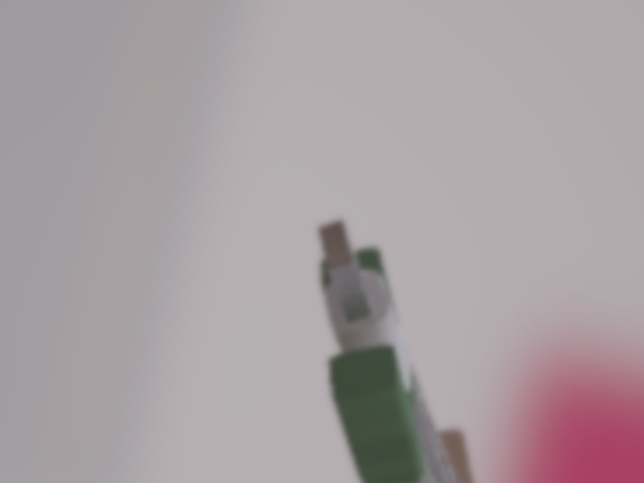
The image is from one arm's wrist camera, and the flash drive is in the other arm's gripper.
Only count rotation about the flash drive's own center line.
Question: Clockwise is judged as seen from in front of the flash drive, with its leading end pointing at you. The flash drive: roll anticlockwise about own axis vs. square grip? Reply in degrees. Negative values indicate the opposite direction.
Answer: 5

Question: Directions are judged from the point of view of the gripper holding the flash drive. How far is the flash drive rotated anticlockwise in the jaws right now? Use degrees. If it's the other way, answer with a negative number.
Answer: -5

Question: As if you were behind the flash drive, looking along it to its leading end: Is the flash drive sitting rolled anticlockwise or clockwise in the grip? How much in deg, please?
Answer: clockwise, 5 deg
